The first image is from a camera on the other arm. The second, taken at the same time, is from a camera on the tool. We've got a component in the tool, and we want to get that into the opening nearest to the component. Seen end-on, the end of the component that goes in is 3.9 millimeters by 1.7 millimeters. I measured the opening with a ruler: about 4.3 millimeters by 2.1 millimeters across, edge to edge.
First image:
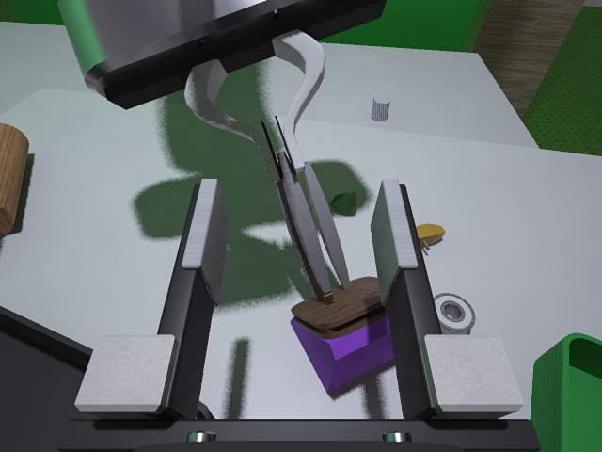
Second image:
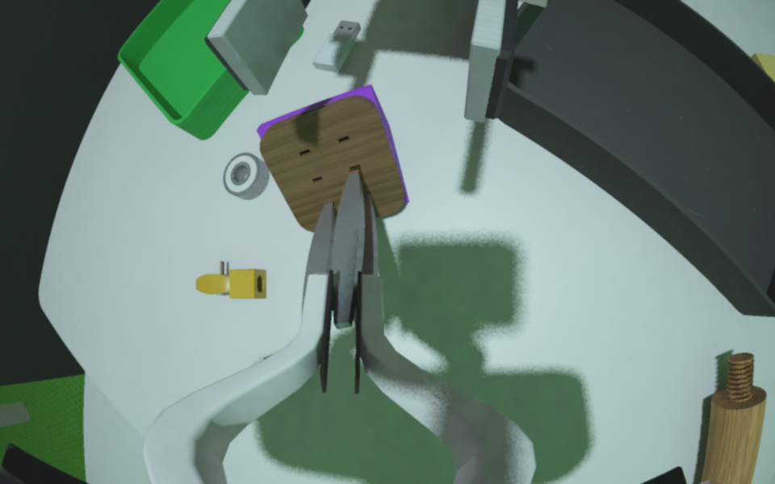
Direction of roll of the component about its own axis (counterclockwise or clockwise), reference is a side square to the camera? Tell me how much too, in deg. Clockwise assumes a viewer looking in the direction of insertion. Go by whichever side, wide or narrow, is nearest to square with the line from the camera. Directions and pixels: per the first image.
Can't tell exactly from this view: probably between 16 deg clockwise and 42 deg counterclockwise. A closer look or another angle would help.

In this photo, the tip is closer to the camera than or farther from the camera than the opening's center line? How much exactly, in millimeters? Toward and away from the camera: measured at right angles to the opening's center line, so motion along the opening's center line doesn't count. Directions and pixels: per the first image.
Closer, 0.1 mm

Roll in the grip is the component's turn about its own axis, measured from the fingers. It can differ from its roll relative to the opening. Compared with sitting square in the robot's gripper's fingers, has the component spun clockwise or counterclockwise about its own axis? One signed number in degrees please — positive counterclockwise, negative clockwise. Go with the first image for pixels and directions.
22
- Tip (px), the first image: [330, 301]
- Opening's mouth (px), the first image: [330, 303]
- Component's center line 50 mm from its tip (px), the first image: [297, 202]
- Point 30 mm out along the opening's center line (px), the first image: [310, 244]
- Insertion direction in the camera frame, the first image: [0.32, 0.95, 0.03]
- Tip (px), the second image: [355, 169]
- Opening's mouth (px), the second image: [355, 168]
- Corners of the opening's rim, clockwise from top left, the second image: [349, 167], [359, 164], [361, 168], [351, 171]
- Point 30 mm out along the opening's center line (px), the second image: [351, 210]
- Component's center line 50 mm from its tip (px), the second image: [347, 253]
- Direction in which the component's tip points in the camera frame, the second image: [-0.02, -0.64, 0.77]
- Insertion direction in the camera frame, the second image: [-0.03, -0.65, 0.76]
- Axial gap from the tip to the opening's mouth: 1.1 mm
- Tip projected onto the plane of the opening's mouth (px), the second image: [355, 168]
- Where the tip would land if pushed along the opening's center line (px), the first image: [330, 303]
